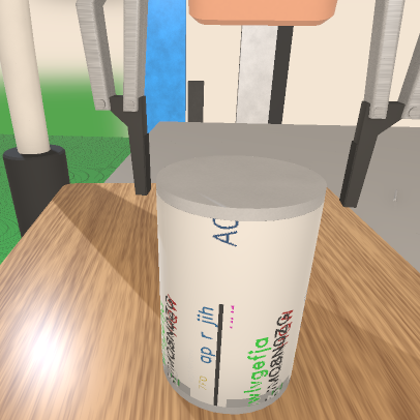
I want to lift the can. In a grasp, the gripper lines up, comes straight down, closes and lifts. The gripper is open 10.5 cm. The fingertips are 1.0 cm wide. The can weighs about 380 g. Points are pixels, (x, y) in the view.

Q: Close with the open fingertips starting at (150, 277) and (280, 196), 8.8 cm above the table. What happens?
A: It's held firmly, and lifts cleanly.
